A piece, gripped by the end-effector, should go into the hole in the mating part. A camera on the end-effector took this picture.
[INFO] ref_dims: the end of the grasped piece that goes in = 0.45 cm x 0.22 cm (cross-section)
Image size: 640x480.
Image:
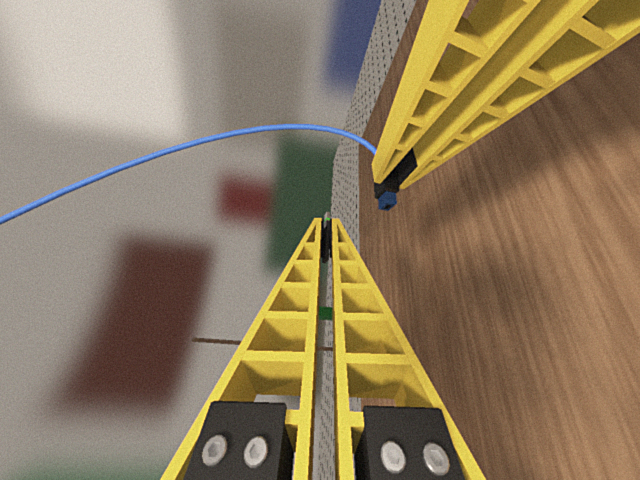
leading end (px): x=327, y=213
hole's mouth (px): x=387, y=207
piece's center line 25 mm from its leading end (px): x=325, y=253
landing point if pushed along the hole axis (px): x=327, y=209
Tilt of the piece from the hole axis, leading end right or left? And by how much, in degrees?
0 degrees
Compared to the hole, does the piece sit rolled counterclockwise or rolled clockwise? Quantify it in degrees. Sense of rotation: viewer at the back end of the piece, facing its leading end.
Unclear from this view: probably between 33 degrees clockwise and 26 degrees counterclockwise. A closer look or another angle would help.
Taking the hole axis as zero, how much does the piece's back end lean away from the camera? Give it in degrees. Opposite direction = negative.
-2
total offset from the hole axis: 34.7 mm
